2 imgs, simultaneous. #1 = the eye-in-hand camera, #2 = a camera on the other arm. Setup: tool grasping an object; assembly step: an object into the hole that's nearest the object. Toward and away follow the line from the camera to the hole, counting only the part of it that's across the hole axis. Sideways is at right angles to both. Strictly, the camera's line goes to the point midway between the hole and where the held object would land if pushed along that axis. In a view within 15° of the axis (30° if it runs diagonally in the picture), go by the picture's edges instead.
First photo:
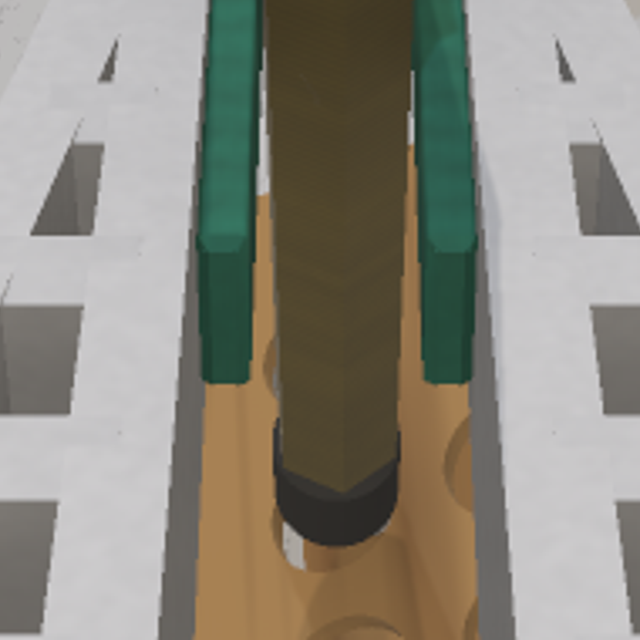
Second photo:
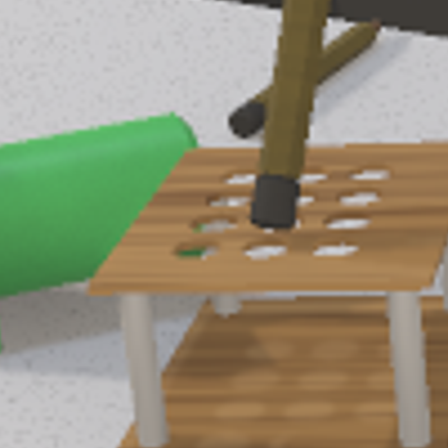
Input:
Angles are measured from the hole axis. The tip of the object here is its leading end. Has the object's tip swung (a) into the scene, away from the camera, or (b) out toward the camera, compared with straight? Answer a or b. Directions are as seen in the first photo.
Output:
a

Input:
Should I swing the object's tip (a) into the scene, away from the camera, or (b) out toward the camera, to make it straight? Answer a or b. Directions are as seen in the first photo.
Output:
b

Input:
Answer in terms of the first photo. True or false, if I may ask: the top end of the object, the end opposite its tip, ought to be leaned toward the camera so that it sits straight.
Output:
False

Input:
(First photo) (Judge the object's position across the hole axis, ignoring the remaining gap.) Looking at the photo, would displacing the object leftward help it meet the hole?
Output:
Yes

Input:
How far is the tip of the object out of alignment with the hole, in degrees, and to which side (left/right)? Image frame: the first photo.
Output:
14.8 degrees, left

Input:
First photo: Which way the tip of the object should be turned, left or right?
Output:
It should be turned to the right.

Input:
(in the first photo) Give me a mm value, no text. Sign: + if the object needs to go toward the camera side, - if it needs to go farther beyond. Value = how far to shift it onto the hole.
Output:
-1.4

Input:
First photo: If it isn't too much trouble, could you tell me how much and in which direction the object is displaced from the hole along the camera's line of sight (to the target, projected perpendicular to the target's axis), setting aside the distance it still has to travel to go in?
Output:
1.4 mm toward the camera
